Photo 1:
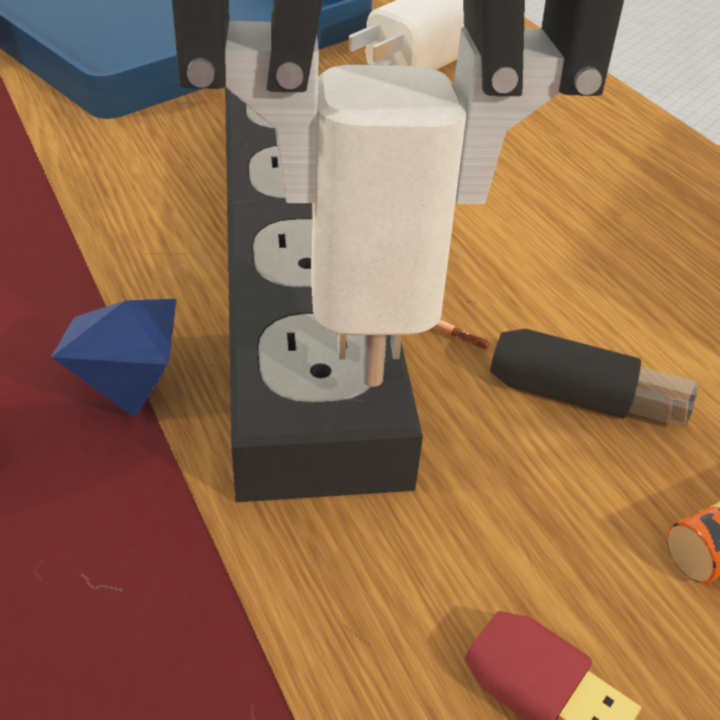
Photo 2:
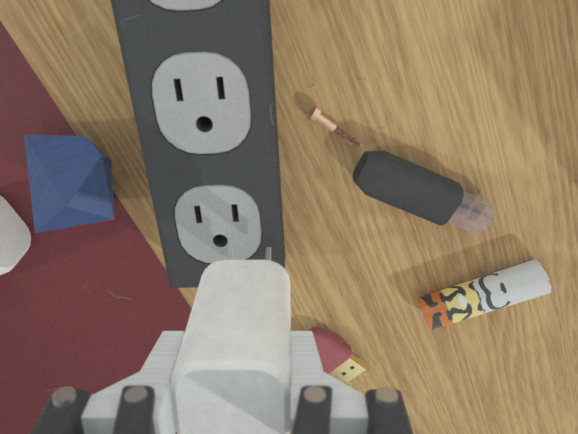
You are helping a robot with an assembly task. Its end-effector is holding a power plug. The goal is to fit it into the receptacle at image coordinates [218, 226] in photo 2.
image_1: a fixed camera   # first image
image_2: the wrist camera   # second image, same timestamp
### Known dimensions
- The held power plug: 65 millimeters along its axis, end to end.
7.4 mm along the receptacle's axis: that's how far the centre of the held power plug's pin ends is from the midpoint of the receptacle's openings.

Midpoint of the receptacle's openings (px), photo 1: x=318, y=354
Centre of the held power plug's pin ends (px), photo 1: x=370, y=365
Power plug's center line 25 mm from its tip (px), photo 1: x=376, y=273
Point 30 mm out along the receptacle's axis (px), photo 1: x=320, y=255
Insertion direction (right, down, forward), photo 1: [-0.05, 0.73, 0.68]
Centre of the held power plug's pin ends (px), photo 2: x=250, y=267
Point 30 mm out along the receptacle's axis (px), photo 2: x=205, y=279
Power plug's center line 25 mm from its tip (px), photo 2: x=245, y=309
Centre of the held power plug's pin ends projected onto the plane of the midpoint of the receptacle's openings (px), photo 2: x=252, y=255
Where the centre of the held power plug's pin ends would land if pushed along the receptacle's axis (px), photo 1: x=368, y=388
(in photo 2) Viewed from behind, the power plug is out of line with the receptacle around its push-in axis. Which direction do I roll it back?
Counterclockwise
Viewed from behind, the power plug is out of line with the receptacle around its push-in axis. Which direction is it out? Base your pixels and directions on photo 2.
Clockwise
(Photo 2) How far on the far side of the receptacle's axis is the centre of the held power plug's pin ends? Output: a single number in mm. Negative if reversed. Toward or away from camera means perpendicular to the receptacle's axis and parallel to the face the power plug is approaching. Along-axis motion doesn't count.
9.6
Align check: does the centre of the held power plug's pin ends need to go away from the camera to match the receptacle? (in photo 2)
No
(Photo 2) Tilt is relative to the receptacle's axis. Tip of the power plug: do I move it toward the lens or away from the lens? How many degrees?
Toward the lens, 6°
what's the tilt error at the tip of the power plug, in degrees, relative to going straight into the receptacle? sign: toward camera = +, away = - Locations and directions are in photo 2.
-6°
